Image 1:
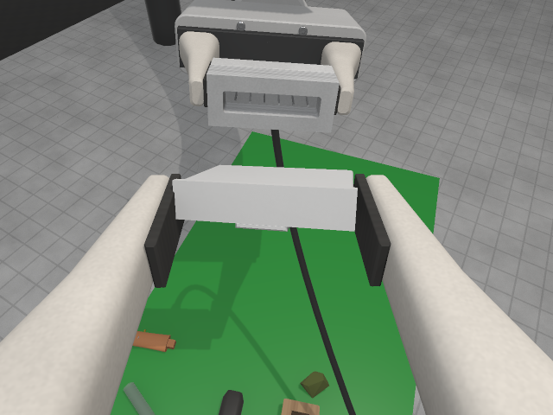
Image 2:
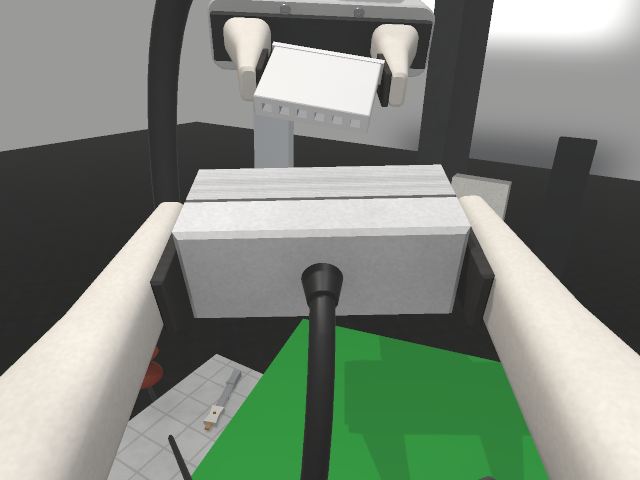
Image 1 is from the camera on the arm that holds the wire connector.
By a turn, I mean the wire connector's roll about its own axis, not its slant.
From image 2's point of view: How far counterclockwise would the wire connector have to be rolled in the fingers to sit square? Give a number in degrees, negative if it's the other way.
-1
